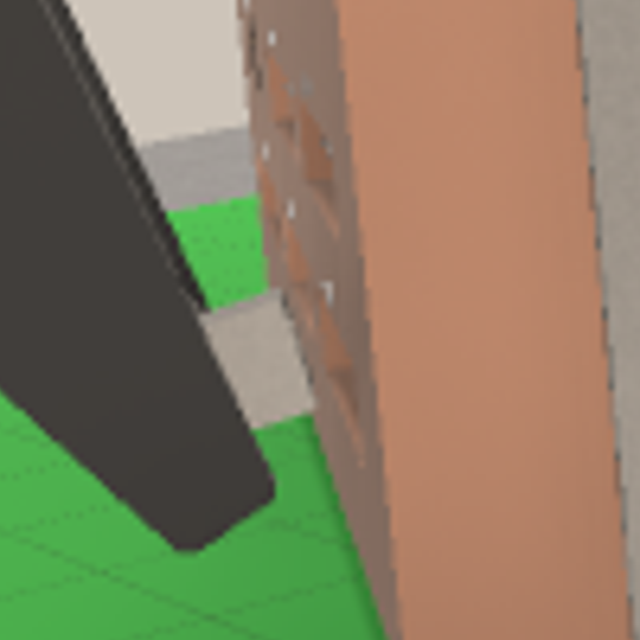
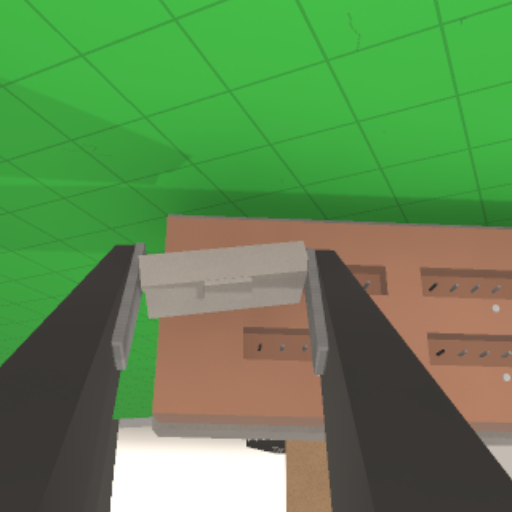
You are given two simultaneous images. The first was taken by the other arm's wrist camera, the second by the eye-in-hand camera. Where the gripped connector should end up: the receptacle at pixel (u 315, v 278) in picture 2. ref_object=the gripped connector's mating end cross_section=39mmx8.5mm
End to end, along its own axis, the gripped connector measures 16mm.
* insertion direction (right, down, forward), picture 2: [-0.04, 0.38, 0.92]
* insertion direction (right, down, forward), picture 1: [0.99, -0.11, -0.03]
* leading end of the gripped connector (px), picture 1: (298, 342)
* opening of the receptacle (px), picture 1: (338, 368)
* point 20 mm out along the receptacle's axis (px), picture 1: (119, 392)
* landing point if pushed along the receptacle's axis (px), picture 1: (355, 335)
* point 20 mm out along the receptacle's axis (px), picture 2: (328, 248)

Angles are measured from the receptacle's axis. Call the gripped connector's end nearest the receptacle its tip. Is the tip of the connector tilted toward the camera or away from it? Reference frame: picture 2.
toward

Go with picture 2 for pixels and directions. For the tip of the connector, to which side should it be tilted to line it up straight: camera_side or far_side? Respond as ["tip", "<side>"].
["tip", "far_side"]

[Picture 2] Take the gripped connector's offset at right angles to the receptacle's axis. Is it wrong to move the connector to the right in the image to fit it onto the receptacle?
No

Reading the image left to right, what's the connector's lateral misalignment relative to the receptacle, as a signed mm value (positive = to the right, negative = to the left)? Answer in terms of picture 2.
-23 mm
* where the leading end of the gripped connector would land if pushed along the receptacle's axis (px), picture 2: (222, 303)

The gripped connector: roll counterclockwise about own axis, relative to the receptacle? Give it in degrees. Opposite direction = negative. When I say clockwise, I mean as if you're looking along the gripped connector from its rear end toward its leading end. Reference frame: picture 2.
9.6

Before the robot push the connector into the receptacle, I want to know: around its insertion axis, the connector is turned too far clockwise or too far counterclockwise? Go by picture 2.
Too far counterclockwise
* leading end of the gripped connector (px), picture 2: (222, 297)

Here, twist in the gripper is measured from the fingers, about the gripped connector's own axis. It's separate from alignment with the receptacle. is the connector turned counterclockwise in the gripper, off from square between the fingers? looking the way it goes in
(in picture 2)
yes

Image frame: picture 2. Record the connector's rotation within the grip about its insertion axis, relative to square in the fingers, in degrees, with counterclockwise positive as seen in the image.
+10.0°

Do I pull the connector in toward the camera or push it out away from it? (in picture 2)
Push it out away from the camera, 14 mm.

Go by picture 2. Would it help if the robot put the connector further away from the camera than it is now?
Yes
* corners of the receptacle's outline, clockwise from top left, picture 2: (244, 261), (385, 266), (387, 295), (244, 290)
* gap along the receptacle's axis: 5 mm
